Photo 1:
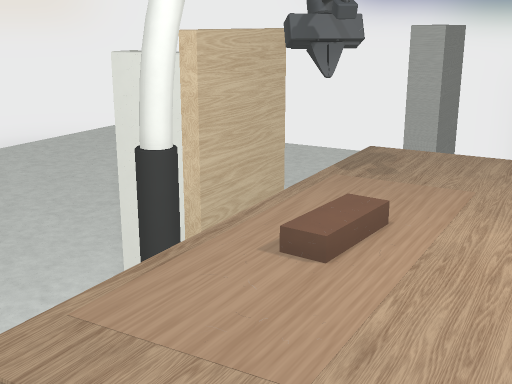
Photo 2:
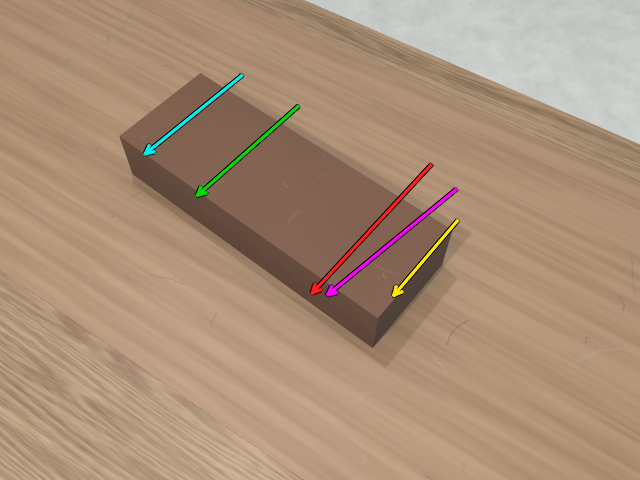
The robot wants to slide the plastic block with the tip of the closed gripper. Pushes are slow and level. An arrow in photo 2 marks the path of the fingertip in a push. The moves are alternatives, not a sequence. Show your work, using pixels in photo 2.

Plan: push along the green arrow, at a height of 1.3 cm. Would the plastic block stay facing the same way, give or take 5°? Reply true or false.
Center of mass: (279, 199)
Path: (298, 106) to (197, 195)
Looking along the push, its line passes 4.0 cm right of the center of mass.
Pushing on the right turns it counterclockwise.
Answer: false

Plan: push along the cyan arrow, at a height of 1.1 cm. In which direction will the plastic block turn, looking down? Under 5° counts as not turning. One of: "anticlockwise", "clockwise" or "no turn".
Center of mass: (279, 199)
Path: (241, 75) to (145, 153)
Looking along the push, its line passes 8.7 cm right of the center of mass.
Pushing on the right turns it counterclockwise.
Answer: anticlockwise
